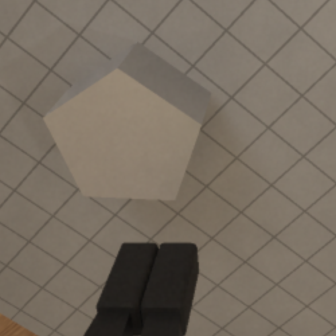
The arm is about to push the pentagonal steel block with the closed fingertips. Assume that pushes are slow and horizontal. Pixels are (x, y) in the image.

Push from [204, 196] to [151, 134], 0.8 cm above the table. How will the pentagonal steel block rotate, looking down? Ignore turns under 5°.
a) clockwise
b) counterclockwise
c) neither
c
